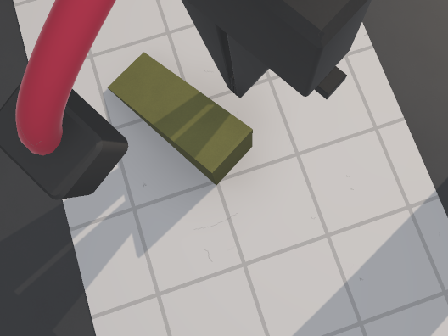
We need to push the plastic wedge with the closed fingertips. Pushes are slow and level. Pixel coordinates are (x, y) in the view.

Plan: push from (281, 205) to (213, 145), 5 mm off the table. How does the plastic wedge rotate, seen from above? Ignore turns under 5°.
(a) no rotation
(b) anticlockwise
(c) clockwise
a
